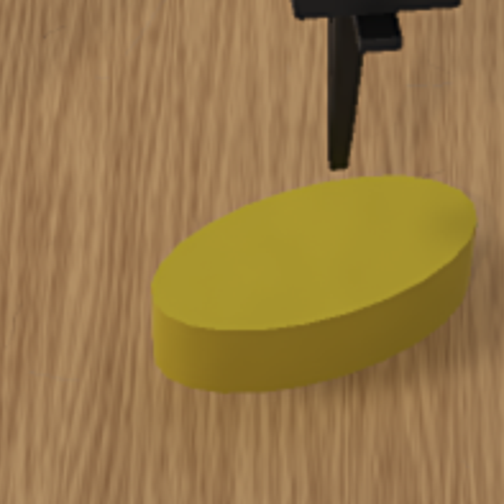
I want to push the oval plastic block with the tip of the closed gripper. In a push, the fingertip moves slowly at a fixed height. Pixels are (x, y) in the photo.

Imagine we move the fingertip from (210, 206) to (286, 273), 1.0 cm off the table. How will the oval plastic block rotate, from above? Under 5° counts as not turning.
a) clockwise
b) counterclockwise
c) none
c
